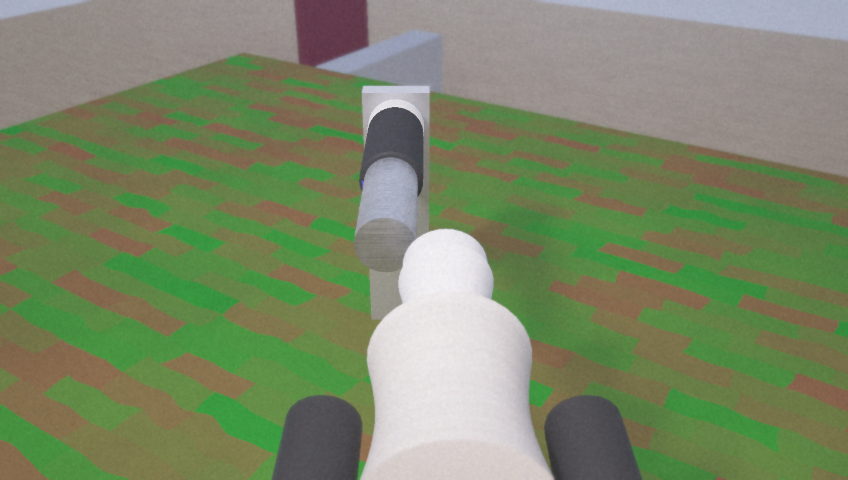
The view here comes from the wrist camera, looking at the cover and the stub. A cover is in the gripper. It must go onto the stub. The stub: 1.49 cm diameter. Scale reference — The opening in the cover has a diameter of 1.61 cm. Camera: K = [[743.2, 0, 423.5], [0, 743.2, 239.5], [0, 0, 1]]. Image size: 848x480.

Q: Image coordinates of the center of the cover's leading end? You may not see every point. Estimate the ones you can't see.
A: (445,265)

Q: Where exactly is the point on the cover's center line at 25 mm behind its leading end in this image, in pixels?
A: (448,329)

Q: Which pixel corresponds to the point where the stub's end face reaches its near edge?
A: (385,217)

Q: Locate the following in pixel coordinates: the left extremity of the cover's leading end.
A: (402,264)

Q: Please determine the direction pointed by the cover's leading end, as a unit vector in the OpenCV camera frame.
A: [0.00, -0.49, 0.87]

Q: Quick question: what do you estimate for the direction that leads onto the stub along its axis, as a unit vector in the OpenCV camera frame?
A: [0.00, -0.49, 0.87]

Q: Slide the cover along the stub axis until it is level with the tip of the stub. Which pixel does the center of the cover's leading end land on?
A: (444,255)

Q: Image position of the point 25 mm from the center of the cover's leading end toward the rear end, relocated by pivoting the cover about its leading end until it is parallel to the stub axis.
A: (448,329)

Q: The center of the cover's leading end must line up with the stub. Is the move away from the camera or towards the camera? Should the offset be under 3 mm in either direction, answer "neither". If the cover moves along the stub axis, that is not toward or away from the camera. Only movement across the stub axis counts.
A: neither

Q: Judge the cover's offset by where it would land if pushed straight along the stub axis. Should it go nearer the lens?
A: Yes

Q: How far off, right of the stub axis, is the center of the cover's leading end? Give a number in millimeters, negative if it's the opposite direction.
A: 14.1

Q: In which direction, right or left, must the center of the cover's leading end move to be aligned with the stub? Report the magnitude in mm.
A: 14.1 mm left
